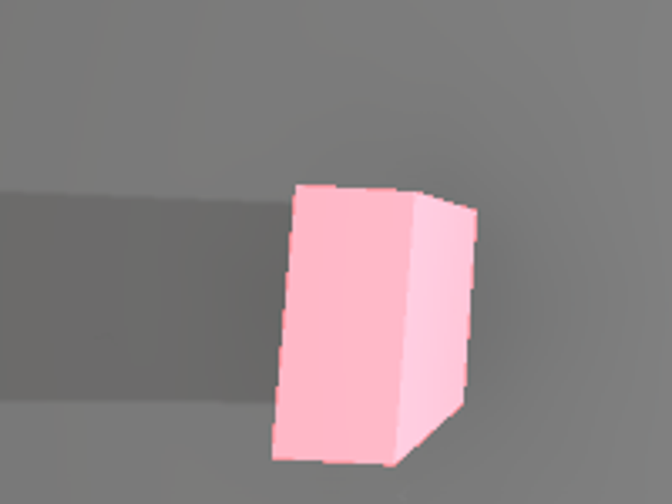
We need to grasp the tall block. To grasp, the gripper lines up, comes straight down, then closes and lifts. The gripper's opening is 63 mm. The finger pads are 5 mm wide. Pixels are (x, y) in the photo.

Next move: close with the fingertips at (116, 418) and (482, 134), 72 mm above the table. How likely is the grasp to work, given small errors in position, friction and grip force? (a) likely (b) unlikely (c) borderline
c
